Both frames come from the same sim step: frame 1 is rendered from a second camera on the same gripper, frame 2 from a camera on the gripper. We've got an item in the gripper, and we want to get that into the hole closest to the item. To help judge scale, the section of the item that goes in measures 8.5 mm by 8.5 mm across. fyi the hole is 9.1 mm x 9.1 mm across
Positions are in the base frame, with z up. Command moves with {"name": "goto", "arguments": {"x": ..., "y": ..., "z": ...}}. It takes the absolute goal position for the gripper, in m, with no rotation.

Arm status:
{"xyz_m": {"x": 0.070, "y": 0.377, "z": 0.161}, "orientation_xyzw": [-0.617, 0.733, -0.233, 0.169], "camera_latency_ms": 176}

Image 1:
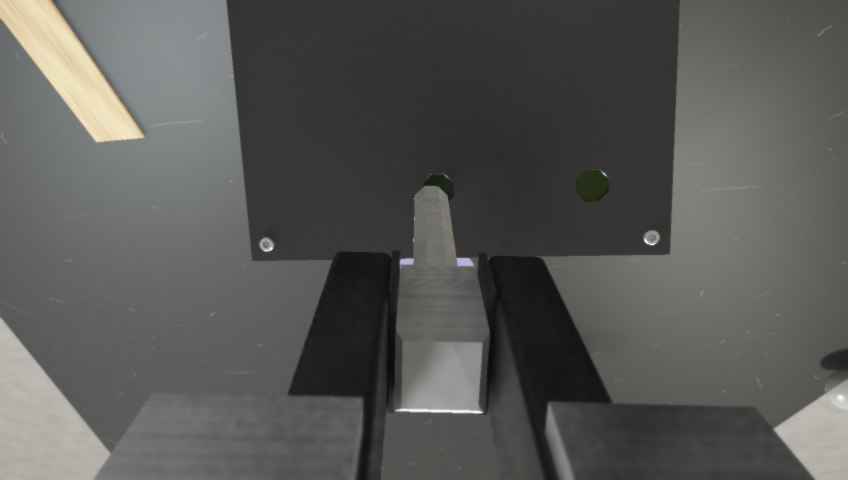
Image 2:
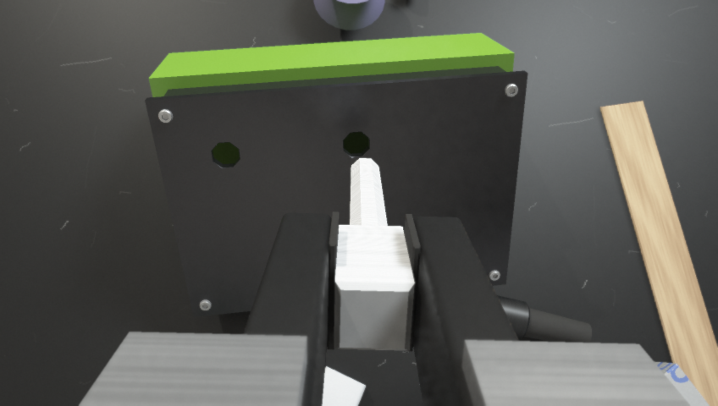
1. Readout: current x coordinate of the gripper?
0.070
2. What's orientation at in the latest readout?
[-0.617, 0.733, -0.233, 0.169]
